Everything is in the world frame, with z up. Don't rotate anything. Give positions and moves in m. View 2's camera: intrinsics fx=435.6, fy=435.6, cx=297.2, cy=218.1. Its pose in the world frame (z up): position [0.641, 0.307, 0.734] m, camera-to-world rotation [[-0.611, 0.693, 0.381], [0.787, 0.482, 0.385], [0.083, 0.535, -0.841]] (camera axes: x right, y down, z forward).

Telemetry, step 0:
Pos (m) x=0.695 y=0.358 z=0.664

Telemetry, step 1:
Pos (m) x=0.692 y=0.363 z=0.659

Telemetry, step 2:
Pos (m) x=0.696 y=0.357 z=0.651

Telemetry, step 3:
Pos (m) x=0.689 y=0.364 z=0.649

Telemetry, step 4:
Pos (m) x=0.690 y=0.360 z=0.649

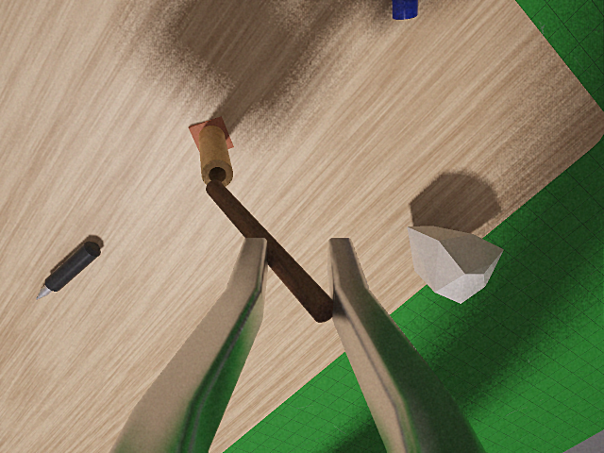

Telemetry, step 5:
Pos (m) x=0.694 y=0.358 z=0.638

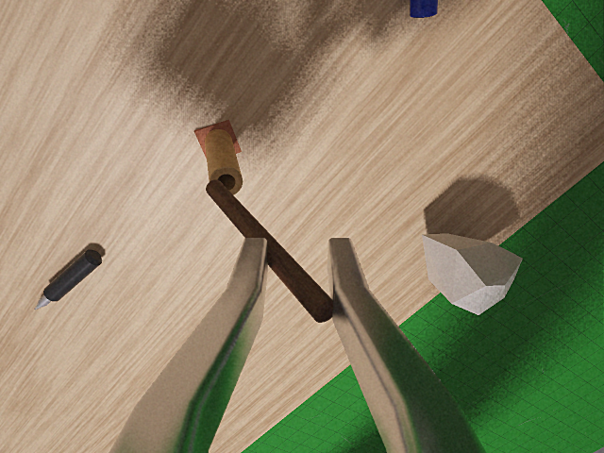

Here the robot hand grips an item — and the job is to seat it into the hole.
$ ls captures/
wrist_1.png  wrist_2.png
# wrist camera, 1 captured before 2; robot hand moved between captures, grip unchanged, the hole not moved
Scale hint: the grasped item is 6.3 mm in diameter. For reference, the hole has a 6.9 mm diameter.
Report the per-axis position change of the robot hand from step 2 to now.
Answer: x=-0.002 y=0.001 z=-0.013
